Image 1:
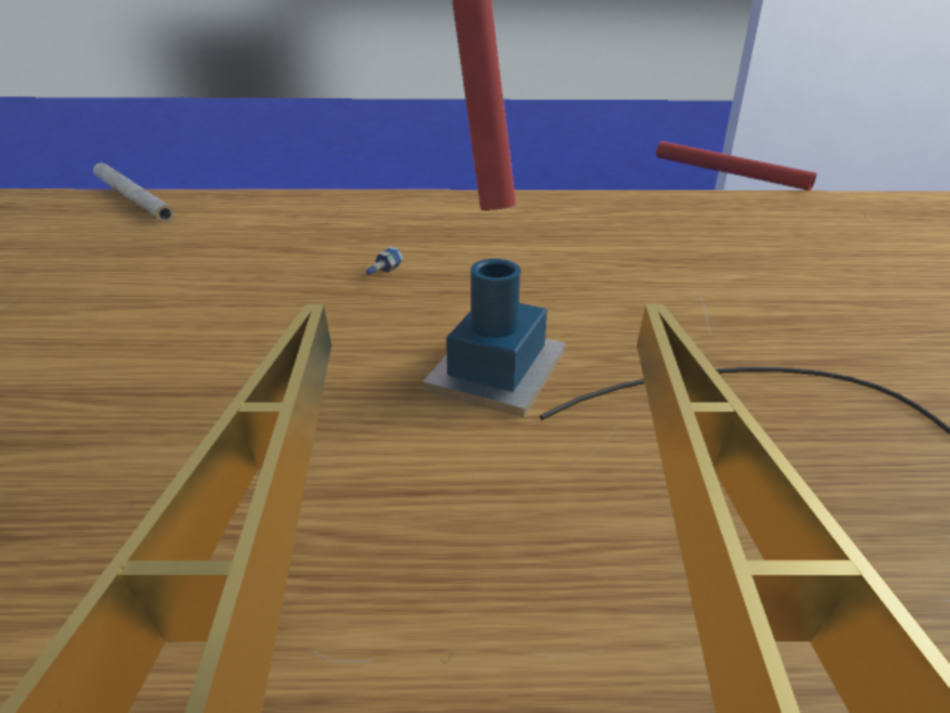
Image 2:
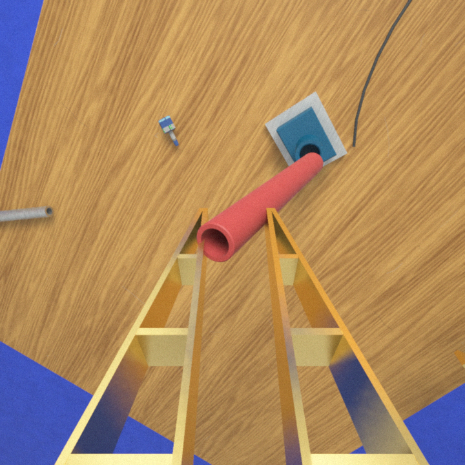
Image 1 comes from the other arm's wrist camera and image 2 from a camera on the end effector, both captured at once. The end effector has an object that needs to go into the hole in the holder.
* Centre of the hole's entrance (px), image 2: [309, 154]
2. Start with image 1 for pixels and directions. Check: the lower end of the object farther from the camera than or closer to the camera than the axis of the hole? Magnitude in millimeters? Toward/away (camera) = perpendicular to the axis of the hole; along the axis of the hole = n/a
0.8 mm closer
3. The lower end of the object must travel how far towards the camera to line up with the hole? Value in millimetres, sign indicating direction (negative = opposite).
-0.8
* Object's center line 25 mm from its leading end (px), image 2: [302, 171]
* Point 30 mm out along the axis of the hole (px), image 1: [497, 203]
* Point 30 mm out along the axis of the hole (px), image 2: [311, 163]
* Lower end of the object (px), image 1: [498, 207]
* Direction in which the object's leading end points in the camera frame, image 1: [0.14, 0.94, 0.32]
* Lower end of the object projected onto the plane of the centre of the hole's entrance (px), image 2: [310, 155]
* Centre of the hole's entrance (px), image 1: [495, 268]
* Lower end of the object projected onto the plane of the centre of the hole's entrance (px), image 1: [496, 269]
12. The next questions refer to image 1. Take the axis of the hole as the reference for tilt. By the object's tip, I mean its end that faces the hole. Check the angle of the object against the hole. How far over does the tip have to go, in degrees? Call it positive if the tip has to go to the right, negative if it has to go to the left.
-9°
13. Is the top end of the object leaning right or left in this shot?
Left.
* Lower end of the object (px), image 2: [312, 163]
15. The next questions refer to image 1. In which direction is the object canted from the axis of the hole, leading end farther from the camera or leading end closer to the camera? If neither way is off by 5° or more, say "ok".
Closer
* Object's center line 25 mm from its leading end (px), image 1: [490, 145]
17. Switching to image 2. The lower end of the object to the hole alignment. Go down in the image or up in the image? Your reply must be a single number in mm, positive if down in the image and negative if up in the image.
-0.2
